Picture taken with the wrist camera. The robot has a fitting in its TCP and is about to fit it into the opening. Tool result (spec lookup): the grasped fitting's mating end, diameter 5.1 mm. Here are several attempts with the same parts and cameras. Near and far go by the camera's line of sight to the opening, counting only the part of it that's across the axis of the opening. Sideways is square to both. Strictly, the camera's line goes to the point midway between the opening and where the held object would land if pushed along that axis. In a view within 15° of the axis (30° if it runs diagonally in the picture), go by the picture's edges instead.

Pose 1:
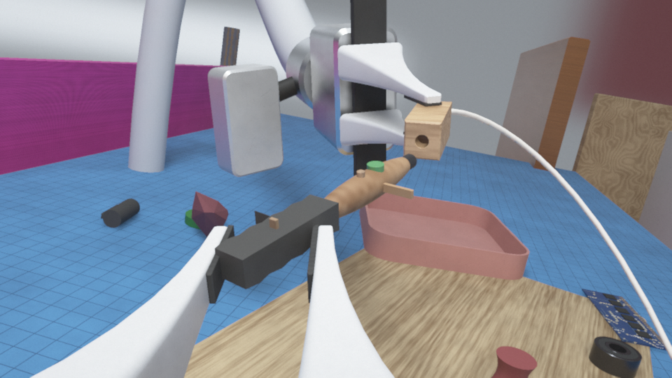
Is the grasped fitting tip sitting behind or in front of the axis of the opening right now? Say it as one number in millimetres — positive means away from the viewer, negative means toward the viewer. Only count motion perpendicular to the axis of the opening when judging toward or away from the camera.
-2.5

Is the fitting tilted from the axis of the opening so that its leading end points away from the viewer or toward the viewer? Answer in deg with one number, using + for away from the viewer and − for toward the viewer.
-9

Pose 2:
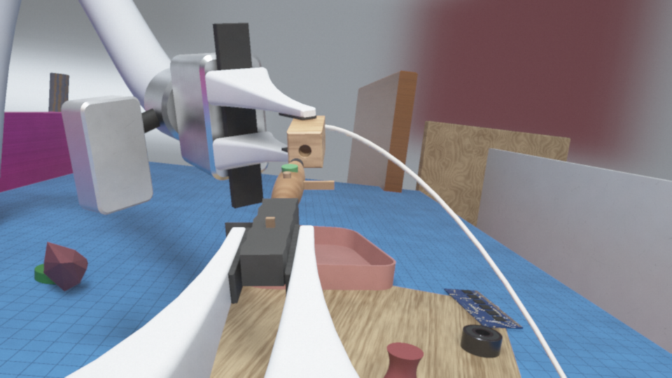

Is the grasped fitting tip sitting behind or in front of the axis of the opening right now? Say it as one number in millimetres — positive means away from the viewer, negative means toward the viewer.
-1.2

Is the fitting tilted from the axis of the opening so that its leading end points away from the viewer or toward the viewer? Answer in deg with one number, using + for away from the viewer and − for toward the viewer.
0

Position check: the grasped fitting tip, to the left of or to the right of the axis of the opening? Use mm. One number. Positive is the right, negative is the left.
-1.5

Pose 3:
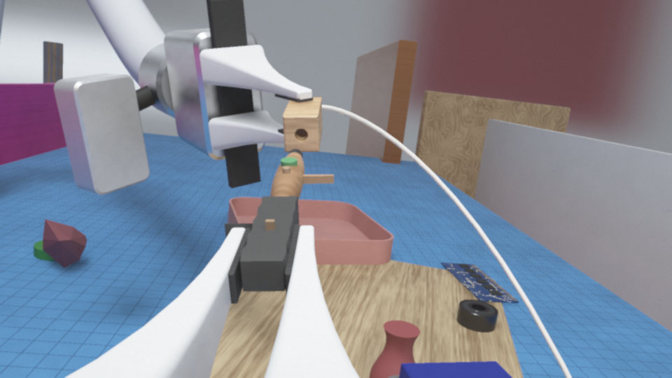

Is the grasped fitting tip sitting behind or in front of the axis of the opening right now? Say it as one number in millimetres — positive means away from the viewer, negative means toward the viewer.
0.0

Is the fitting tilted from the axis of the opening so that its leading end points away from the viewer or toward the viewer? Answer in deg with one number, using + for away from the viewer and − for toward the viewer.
0

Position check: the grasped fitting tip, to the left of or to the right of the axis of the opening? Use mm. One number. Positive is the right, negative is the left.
0.0

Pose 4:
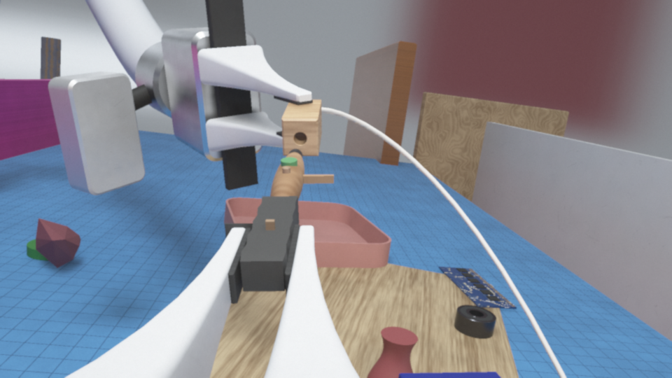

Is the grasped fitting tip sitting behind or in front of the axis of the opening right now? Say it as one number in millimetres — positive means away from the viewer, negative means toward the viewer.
0.0

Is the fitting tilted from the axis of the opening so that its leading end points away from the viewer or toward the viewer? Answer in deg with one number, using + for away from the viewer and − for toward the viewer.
0

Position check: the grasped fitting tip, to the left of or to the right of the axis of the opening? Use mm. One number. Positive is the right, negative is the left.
0.0
